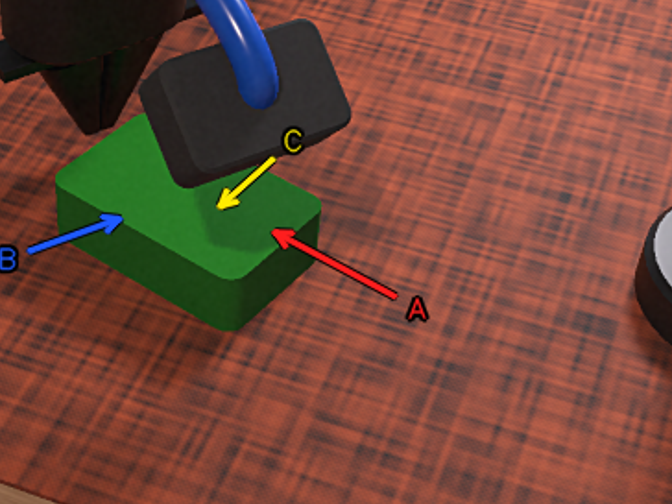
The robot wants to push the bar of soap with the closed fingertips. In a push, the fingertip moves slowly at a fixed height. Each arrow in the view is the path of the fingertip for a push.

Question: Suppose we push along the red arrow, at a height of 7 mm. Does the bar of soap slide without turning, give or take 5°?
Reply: No

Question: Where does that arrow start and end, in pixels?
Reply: From (394, 296) to (275, 232)
